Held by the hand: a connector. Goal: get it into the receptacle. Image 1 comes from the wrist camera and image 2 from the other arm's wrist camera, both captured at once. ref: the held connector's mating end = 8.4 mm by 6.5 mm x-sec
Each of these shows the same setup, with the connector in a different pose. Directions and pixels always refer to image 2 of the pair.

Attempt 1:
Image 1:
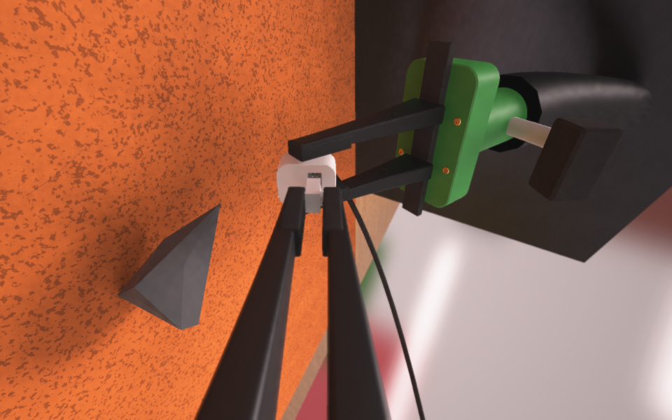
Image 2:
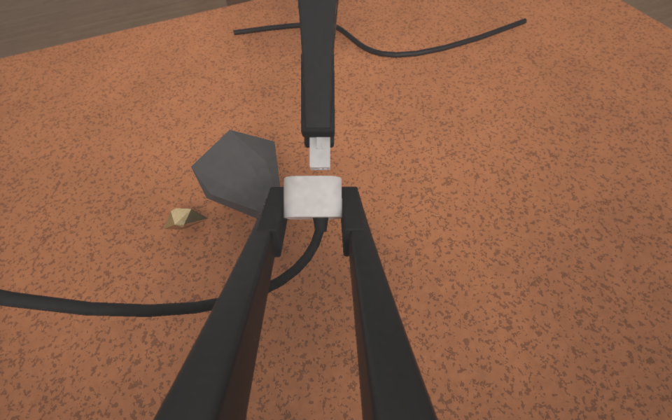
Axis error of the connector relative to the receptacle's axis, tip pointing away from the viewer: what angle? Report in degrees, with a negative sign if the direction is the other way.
-0.1

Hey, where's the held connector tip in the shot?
x=320, y=168

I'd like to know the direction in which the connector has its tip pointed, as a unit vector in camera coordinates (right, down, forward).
[0.01, 1.00, -0.07]

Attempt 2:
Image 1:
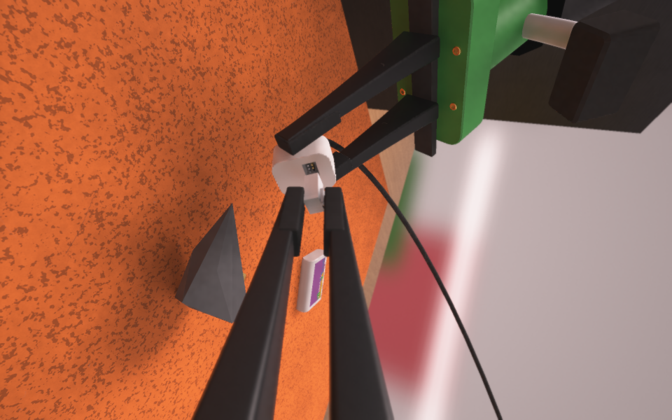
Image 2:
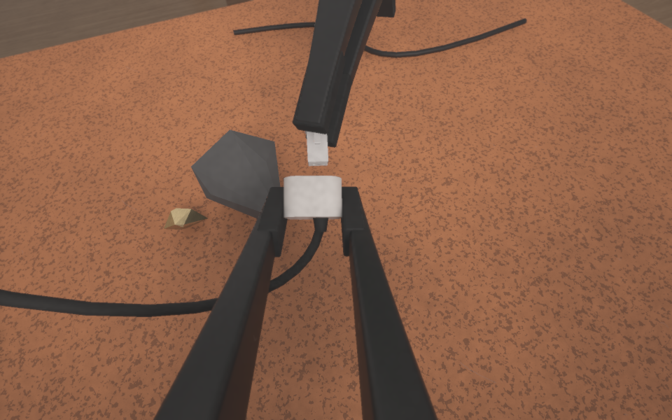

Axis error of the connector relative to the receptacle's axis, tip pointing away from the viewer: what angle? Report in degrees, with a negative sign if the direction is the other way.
-2.5

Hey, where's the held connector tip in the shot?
x=318, y=164

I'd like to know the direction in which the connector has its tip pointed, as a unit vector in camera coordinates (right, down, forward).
[0.06, 0.99, -0.11]

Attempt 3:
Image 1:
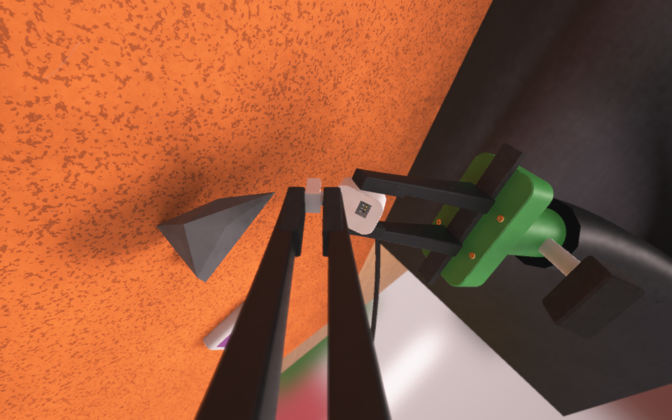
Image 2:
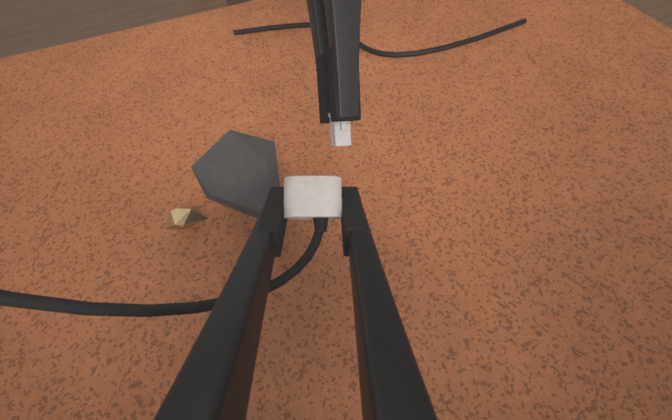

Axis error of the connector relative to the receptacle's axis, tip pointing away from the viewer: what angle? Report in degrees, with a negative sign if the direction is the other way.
17.5

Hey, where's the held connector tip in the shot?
x=341, y=145

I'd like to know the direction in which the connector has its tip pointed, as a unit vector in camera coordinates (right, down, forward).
[0.06, 0.97, 0.23]
